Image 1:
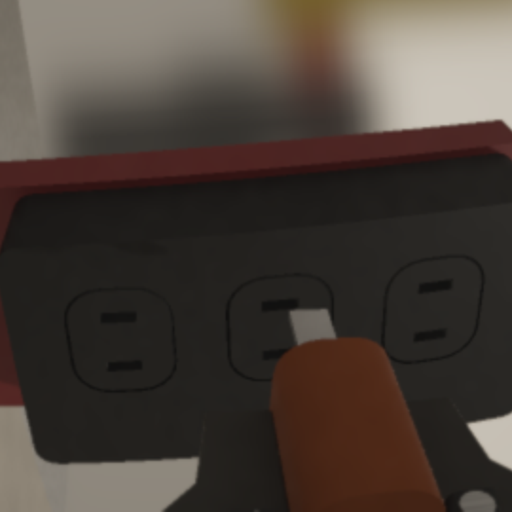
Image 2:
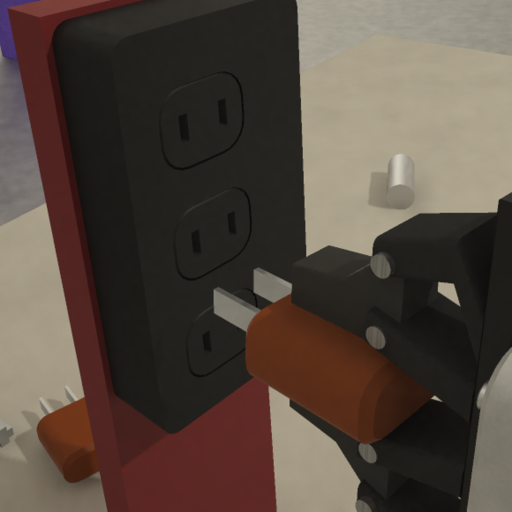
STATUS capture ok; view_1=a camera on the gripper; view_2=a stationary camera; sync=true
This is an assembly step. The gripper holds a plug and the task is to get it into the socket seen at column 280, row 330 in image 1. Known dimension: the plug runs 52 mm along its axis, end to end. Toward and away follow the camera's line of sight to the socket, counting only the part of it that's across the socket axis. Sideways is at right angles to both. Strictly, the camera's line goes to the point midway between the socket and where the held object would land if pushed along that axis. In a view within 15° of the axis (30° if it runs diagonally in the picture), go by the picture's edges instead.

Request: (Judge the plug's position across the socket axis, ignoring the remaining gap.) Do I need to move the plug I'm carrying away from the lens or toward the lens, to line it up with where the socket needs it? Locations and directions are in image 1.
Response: I need to move it away from the lens.
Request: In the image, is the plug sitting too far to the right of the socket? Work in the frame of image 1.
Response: Yes
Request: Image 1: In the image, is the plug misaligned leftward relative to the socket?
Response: No
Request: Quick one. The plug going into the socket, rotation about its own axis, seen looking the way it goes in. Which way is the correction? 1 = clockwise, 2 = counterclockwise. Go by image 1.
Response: 2
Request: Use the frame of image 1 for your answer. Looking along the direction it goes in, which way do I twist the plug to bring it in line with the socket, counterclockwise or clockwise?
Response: Twist it 5° counterclockwise.
